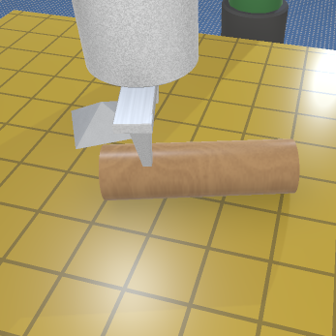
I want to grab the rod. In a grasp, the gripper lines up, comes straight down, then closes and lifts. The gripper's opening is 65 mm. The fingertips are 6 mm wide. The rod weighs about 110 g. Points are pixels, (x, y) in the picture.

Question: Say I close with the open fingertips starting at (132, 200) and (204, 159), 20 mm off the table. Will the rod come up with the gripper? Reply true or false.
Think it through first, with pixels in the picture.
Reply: Way in: a finger hits the rod at (206, 143).
Answer: false
